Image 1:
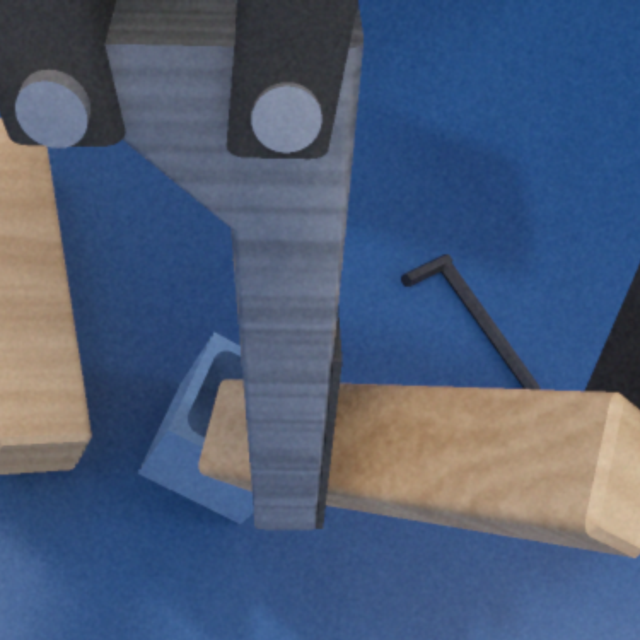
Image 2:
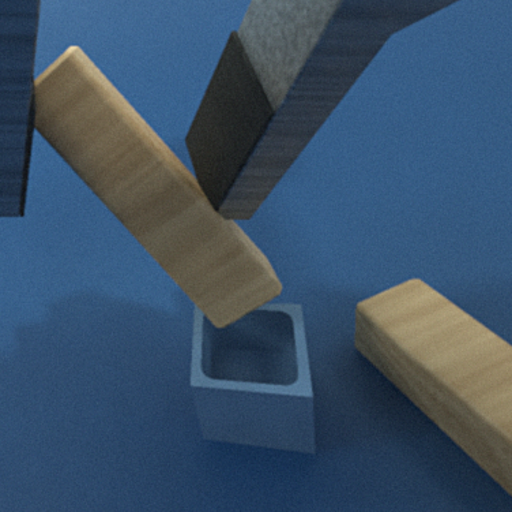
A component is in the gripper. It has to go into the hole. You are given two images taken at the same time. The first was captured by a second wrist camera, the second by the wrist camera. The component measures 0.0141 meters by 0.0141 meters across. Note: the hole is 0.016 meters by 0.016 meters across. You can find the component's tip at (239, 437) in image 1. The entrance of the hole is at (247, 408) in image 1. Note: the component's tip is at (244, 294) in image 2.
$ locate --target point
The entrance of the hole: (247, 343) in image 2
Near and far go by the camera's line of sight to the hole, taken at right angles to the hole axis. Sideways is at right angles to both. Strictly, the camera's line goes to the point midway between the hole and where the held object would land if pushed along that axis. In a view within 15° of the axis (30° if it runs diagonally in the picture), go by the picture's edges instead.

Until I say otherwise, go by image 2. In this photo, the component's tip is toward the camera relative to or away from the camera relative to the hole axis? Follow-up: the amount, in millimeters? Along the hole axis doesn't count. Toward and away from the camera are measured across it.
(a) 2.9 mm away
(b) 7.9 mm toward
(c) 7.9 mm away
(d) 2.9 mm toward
c
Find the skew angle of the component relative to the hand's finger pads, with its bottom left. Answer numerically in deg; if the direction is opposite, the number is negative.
-44
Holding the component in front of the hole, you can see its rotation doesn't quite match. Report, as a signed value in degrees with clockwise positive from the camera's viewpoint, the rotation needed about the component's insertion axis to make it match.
+17 degrees
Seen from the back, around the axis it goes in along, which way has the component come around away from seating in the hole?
Counterclockwise
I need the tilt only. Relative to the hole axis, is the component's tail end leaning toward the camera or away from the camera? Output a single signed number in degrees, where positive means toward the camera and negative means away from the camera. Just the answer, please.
-15
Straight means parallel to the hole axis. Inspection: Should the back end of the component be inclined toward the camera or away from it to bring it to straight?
The back end should be inclined 15° toward the camera.
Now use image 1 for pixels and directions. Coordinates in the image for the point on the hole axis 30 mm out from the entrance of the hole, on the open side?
(331, 311)
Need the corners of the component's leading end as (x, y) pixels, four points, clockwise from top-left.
(220, 384), (278, 410), (257, 488), (198, 467)
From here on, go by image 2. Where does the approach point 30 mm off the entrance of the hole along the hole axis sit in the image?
(230, 227)
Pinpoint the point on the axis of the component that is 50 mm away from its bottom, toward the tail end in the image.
(72, 103)
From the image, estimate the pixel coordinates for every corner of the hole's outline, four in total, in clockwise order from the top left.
(203, 308), (292, 311), (300, 386), (200, 378)
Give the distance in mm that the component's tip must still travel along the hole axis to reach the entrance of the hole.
4.7 mm
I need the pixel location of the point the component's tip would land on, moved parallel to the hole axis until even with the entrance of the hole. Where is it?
(246, 310)
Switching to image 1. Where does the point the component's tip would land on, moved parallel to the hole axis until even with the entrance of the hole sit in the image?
(229, 449)
